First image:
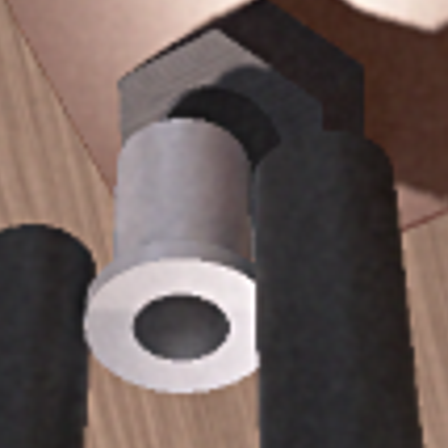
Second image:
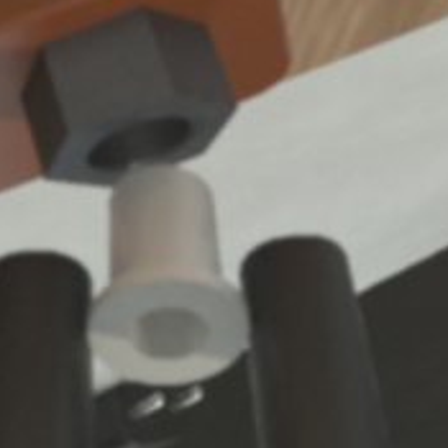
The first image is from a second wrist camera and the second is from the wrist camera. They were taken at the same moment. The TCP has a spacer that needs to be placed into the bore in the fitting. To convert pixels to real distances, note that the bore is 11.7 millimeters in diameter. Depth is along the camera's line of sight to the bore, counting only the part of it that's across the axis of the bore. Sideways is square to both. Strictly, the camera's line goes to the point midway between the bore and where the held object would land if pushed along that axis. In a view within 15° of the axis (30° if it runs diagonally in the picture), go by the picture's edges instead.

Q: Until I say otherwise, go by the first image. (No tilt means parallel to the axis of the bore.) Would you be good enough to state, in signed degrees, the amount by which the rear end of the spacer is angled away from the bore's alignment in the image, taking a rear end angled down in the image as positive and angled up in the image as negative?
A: +32°
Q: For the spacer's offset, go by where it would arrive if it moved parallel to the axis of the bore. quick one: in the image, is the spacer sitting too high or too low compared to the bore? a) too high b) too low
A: a
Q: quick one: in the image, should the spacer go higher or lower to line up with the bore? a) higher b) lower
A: b
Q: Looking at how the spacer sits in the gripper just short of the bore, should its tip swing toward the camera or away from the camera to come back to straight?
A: Its tip should swing 2° toward the camera.
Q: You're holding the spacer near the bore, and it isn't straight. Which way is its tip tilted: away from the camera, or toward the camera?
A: away
